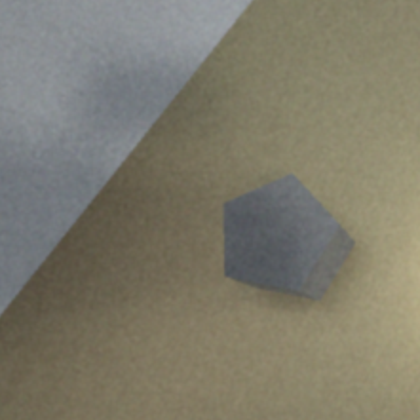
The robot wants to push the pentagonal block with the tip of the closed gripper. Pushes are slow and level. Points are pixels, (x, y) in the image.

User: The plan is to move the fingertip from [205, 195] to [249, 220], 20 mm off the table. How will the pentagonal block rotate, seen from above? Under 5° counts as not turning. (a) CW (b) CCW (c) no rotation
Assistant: c
